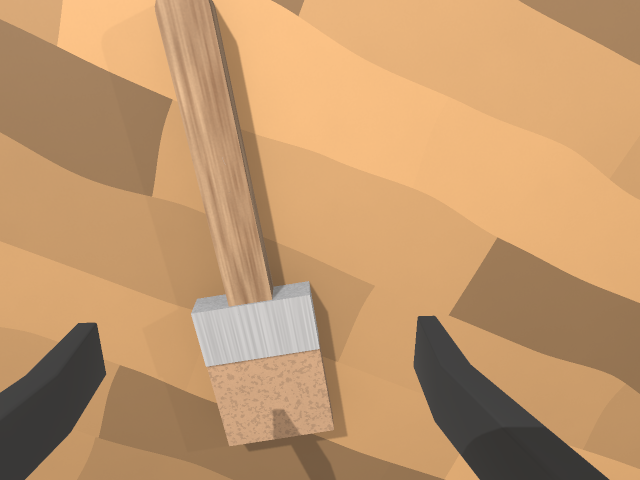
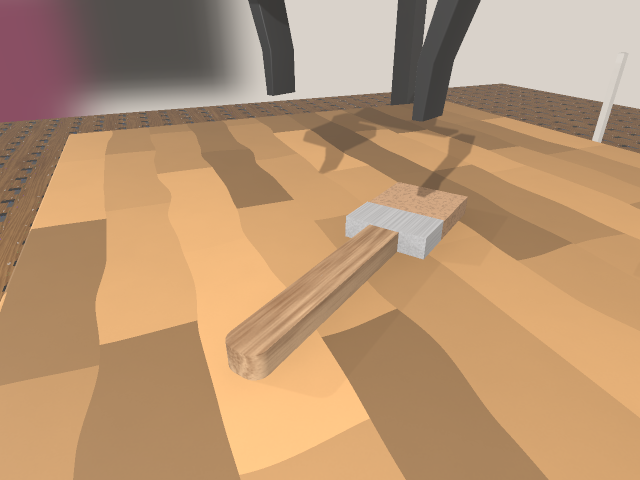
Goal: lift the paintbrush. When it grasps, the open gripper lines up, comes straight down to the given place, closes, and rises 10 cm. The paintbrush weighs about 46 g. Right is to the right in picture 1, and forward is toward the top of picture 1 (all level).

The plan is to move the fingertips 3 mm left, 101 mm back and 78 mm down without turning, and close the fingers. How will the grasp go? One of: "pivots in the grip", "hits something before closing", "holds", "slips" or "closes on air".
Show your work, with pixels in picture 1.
Open fingertips: (191, 436) and (357, 431)
Their height above the table: 2 mm
Way in: clear.
The fingers overlap it by 10 mm from their tips.
They meet a corner or a slope.
That's too steep for friction to hold.
Answer: slips

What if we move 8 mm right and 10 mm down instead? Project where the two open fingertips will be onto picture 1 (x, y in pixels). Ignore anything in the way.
(146, 327) and (435, 321)

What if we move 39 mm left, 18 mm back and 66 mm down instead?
(72, 295) and (277, 292)

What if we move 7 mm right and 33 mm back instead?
(147, 450) and (432, 441)

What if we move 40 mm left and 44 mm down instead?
(30, 278) and (271, 275)

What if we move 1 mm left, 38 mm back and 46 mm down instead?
(163, 366) and (377, 361)

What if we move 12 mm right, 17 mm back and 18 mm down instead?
(175, 362) and (437, 356)

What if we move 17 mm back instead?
(113, 405) and (411, 397)
